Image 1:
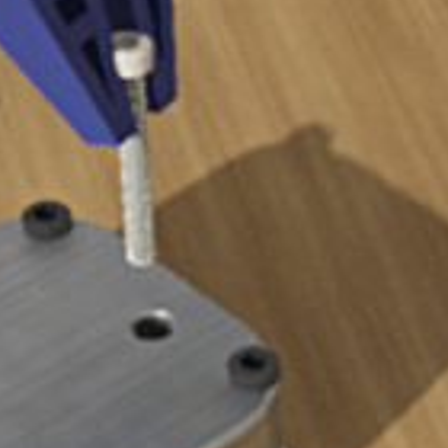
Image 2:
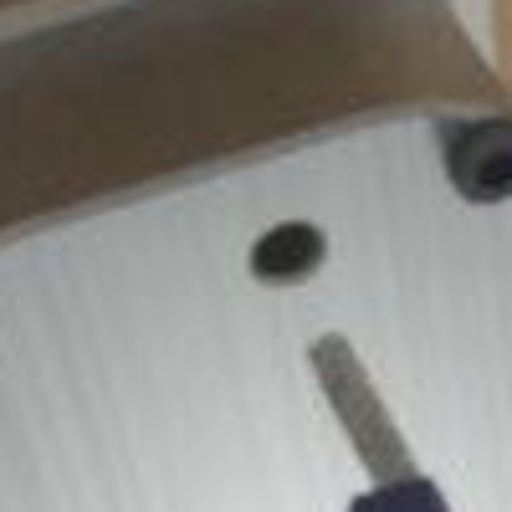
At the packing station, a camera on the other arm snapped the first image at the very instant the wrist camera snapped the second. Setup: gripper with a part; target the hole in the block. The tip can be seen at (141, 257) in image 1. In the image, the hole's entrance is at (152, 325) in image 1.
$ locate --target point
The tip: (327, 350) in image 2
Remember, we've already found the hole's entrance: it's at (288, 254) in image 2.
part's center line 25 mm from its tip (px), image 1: (128, 54)
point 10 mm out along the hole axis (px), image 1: (145, 253)
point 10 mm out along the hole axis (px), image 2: (340, 353)
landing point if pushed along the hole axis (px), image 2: (280, 258)
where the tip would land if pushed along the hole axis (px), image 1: (147, 323)
